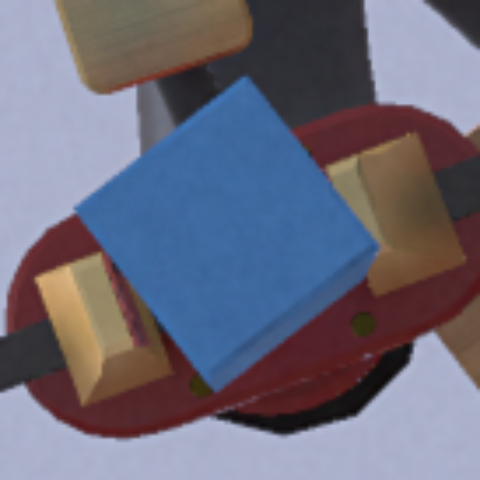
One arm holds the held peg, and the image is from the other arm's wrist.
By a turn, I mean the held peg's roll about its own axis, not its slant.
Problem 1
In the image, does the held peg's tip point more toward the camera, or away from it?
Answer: Toward
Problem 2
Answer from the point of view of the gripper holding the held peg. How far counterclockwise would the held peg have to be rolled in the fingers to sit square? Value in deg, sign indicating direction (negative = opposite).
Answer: +17
